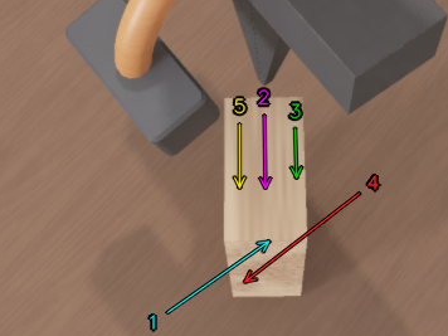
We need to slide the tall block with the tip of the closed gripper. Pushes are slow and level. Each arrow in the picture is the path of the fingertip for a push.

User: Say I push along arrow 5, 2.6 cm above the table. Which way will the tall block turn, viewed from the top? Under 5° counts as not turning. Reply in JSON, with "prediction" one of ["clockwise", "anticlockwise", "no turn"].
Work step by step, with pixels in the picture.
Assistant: The push goes from (239, 124) to (239, 187).
In the picture, it goes mostly down.
The center of mass is at (265, 203). Projected to the push's height, it's at (265, 216).
The push's line passes left of the center of mass.
Pushing down, left of the center of mass, turns it counterclockwise.
Answer: {"prediction": "anticlockwise"}
